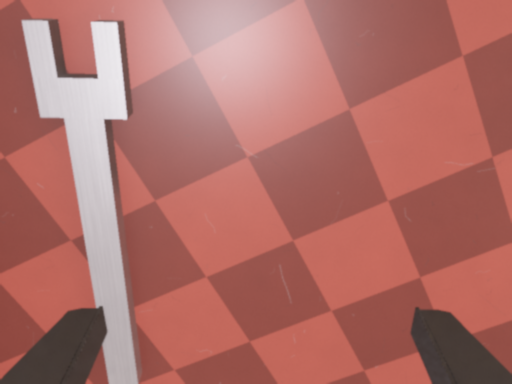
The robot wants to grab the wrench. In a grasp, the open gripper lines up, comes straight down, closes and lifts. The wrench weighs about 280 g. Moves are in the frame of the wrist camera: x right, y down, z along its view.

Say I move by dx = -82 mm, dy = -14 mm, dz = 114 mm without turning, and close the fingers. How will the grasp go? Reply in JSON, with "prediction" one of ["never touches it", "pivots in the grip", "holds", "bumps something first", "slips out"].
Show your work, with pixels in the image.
Open fingertips: (16, 223) and (159, 223)
Their height above the table: 2 mm
Way in: clear.
The fingers overlap it by 8 mm from their tips.
Width at the pads: 16 mm
Once gripped, the pads press on it head-on.
Weight: about 280 g
Center of mass: (103, 220), 3 mm horizontally from the middle of where it's gripped
The pads can hold that.
Answer: {"prediction": "holds"}
